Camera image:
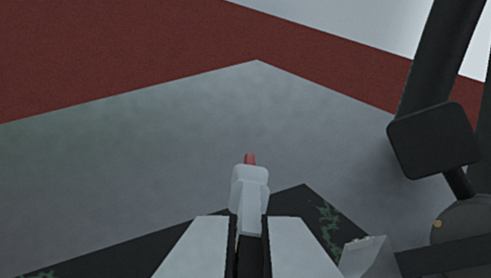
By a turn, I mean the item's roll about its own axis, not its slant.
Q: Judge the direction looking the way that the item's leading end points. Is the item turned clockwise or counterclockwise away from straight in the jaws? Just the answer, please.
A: Clockwise
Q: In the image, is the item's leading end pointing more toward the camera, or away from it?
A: Away
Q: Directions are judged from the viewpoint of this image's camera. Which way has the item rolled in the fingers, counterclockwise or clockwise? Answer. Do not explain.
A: Clockwise
